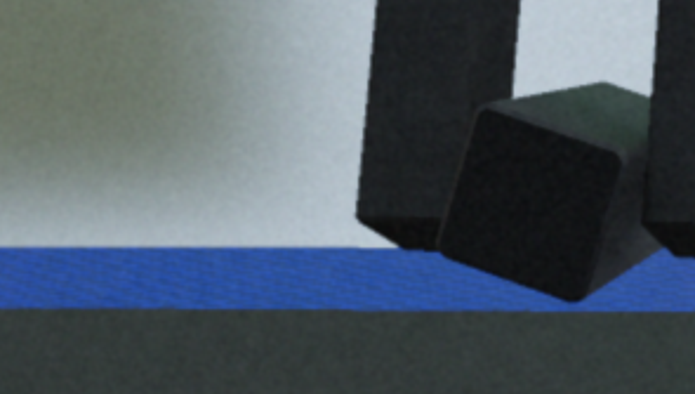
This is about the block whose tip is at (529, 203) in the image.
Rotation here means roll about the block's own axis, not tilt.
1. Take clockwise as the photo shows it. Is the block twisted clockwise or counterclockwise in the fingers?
Clockwise
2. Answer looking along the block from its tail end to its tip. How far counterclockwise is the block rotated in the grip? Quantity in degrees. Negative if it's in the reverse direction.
18
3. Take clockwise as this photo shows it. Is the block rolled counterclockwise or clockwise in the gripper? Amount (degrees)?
Clockwise, 18 deg
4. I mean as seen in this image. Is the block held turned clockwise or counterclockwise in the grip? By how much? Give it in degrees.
Clockwise, 18 deg
